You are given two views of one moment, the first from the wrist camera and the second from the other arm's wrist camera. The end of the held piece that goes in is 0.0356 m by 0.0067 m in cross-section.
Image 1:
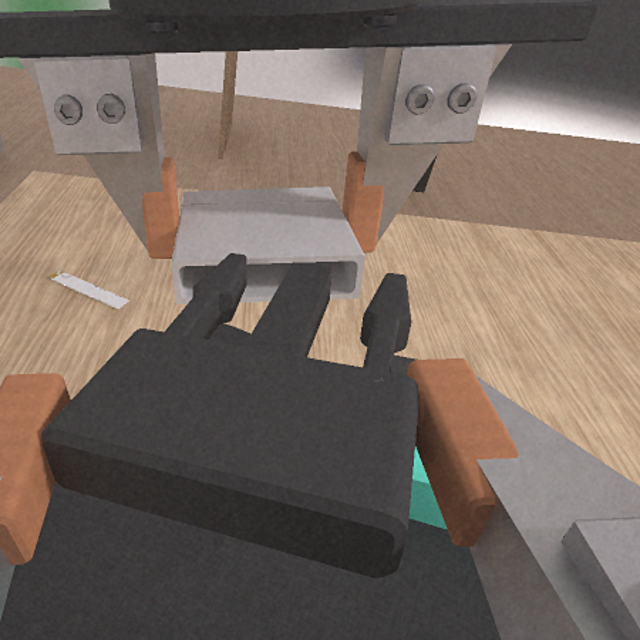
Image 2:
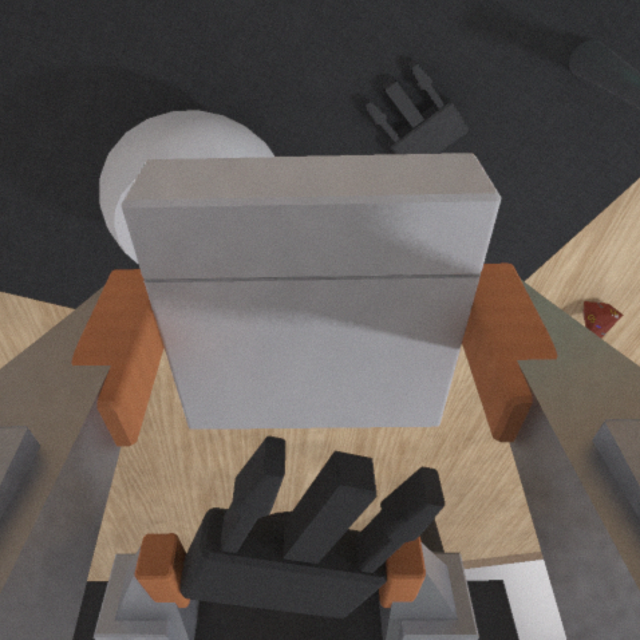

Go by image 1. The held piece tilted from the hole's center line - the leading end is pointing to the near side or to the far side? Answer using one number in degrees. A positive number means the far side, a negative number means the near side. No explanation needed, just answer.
6

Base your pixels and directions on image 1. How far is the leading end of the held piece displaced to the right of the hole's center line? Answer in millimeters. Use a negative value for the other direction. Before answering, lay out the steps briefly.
Leading end at (312, 280), hole at (268, 280)
Gap along the axis ≈ 11.5 mm
Pushed straight in, it lands at (303, 252)
Its miss has a component of 40.8 px right
Scale that way ≈ 4.97 px/mm
Offset = 40.8 / 4.97 = 8.2 mm
Answer: 8.2

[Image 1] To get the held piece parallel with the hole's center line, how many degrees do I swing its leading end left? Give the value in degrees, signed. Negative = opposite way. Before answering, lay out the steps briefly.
Leading end at (312, 280)
50 mm back along its center line: (210, 489)
If it were straight, that would be at (381, 516)
The difference has a component of 161.2 px left
At about 9.56 px/mm, that's 161.2 / 9.56 = 16.9 mm
Its tail end leans asin(16.9 / 50) = 20° that way, so its leading end points right
Answer: 20

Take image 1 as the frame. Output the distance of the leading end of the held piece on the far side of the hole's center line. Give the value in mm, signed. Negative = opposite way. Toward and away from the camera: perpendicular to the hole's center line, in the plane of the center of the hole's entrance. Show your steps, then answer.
Image 1: leading end at (312, 280), hole at (268, 280)
Image 2: leading end at (356, 471), hole at (313, 399)
Let g be the gap along the axis, d the offset away from image 1's camera, and s the offset to the right in image 1
s ≈ 8.2 mm
In image 1 it looks 1.3 mm out along the axis: 0.49 g + 0.87 d - 0.07 s = 1.3
In image 2 it looks 11.5 mm out along the axis: 0.57 g - 0.8 d + 0.18 s = 11.5
Solving: g = 11.5 mm, d = -4.3 mm
Answer: -4.3
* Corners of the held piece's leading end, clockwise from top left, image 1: (228, 252), (407, 275), (400, 309), (229, 284)
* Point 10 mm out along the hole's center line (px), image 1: (272, 305)
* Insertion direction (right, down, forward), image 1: [-0.03, -0.60, 0.80]
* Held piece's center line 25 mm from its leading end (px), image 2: (306, 534)
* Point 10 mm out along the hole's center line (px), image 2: (313, 433)
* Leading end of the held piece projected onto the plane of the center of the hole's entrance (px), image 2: (360, 433)

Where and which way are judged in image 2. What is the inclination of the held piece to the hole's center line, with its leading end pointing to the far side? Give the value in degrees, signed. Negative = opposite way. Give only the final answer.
3

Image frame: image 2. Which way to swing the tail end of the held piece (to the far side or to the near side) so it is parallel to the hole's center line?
Far side
